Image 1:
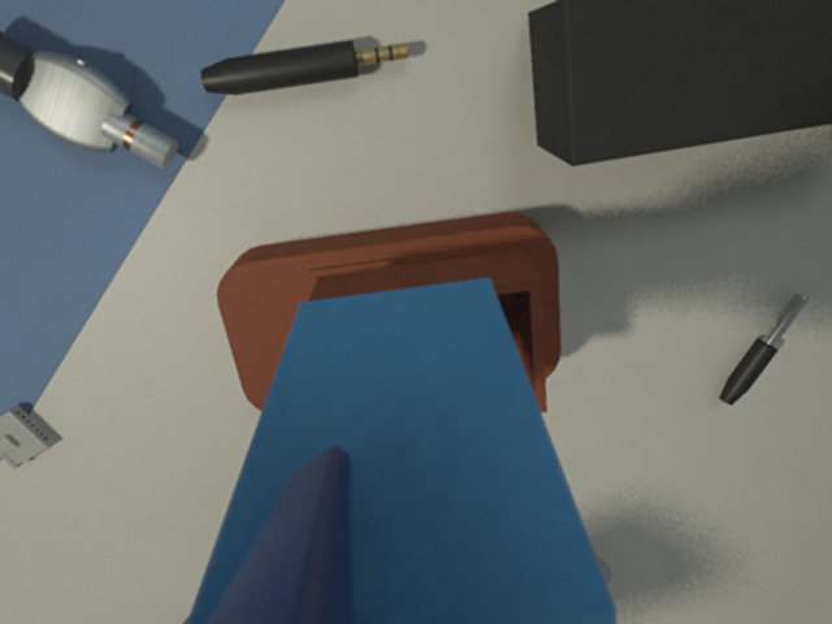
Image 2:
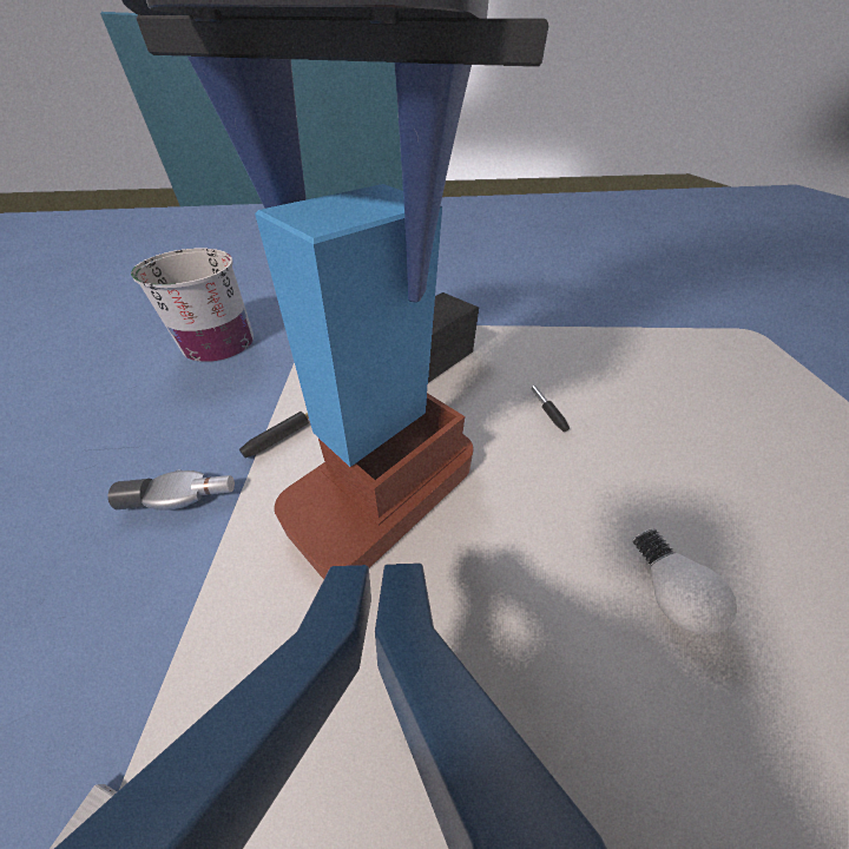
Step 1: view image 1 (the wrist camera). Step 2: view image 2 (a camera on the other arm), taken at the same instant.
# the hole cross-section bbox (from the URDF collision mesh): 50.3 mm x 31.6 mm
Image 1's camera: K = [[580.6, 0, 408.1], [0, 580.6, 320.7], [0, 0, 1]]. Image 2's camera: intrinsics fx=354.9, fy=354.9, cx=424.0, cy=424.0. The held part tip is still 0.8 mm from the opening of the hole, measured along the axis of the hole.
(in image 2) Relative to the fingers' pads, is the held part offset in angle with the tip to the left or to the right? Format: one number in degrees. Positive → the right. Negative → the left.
-2
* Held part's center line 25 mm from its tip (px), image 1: (403, 394)
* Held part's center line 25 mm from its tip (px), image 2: (368, 381)
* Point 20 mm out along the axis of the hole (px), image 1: (435, 405)
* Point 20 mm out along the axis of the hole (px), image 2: (392, 393)
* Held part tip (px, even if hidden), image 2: (371, 423)
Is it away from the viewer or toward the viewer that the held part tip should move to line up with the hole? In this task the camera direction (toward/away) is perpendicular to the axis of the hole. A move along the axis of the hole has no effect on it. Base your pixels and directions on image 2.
Toward
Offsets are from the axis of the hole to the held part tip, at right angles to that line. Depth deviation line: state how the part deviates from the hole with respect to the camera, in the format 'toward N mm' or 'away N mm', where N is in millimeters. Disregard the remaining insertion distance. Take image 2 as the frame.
away 3 mm
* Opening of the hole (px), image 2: (394, 427)
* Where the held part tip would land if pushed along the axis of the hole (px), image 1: (401, 335)
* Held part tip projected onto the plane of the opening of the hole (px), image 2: (371, 425)
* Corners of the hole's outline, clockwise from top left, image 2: (327, 438), (409, 386), (456, 416), (375, 480)
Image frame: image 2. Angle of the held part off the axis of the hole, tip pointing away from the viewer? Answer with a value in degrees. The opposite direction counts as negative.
2
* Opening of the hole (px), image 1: (431, 362)
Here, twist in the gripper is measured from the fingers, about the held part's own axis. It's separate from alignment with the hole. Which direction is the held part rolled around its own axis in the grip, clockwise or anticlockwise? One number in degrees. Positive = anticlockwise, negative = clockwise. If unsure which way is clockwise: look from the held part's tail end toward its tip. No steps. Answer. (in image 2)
-29
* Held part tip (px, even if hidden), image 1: (401, 336)
